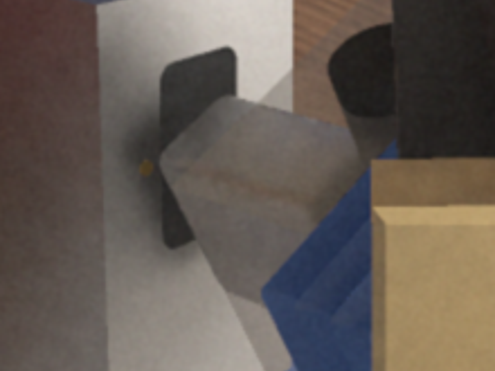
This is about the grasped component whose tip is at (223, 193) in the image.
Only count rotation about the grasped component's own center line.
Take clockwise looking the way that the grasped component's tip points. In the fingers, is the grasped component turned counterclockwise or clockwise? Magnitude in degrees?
26° counterclockwise
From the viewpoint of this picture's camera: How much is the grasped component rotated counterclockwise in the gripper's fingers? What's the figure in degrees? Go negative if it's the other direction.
26
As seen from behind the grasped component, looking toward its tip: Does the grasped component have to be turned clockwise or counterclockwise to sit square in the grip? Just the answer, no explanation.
Clockwise
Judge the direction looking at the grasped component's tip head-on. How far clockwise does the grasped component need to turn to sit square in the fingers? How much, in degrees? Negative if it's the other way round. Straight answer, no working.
-26
